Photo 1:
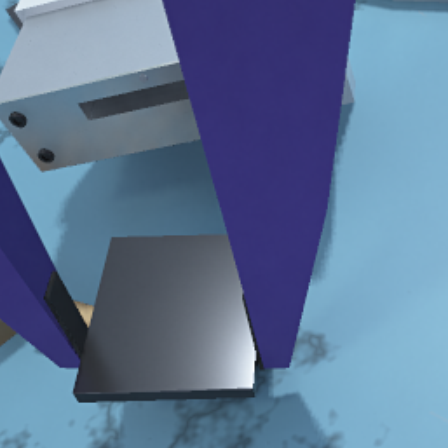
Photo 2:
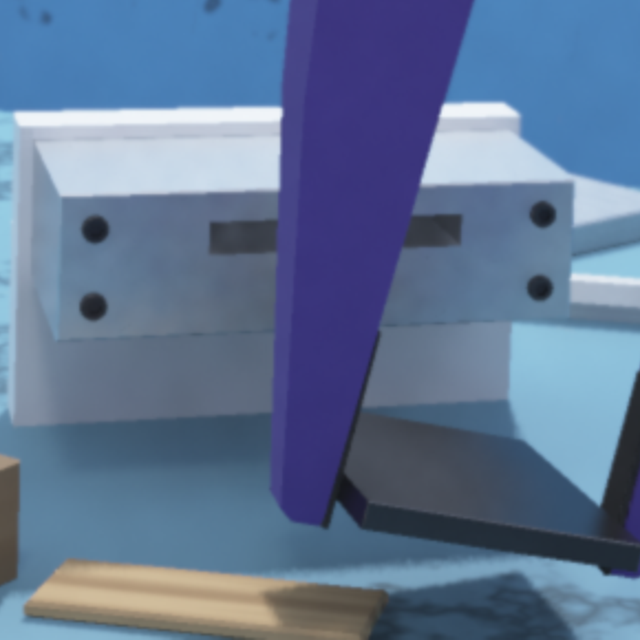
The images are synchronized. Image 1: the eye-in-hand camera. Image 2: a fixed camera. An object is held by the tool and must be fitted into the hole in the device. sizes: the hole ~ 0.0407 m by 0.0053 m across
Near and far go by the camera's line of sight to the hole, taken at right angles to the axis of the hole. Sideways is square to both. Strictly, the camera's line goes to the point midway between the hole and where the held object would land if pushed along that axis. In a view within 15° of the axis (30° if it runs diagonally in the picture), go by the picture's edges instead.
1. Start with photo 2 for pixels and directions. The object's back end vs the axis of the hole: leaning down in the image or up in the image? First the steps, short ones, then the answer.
Leading end at (400, 431)
30 mm back along its center line: (462, 493)
If it were straight, that would be at (452, 501)
The difference has a component of 6.9 px up in the image
At about 7.1 px/mm, that's 6.9 / 7.1 = 1.0 mm
Its back end leans asin(1.0 / 30) = 2° that way, so its leading end points down in the image
Final answer: Up
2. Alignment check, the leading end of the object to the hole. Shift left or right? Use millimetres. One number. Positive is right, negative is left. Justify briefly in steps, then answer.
Leading end at (400, 431), hole at (337, 234)
Gap along the axis ≈ 29.9 mm
Pushed straight in, it lands at (355, 370)
Its miss has a component of 16.9 px right
Scale that way ≈ 6.2 px/mm
Offset = 16.9 / 6.2 = 2.7 mm
Final answer: -2.7
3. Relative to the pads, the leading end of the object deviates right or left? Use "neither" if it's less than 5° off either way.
neither
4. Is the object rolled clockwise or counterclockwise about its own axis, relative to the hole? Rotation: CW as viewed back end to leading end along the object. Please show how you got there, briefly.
Across its leading end, its midline runs from (396, 443) to (403, 418)
Matched to the hole, that would run from (399, 443) to (400, 418)
So it's rolled about 13° clockwise
Final answer: Clockwise
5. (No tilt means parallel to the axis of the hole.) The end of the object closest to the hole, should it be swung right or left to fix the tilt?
It should be swung right.
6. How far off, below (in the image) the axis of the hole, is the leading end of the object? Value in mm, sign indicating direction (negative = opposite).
22.4
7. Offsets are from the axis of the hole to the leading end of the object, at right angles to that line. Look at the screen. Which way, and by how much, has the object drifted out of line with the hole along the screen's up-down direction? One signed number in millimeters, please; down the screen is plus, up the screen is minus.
+22.4 mm
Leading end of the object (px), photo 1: (189, 239)
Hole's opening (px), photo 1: (154, 96)
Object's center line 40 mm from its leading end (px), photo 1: (169, 364)
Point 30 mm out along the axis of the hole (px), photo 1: (133, 177)
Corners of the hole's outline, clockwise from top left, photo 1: (77, 103), (223, 70), (232, 89), (88, 120)
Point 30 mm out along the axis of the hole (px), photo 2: (381, 284)
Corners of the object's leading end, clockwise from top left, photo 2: (278, 396), (523, 439), (517, 463), (271, 422)
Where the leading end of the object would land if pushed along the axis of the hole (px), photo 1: (204, 161)
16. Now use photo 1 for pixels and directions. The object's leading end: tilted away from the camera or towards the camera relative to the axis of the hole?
Away
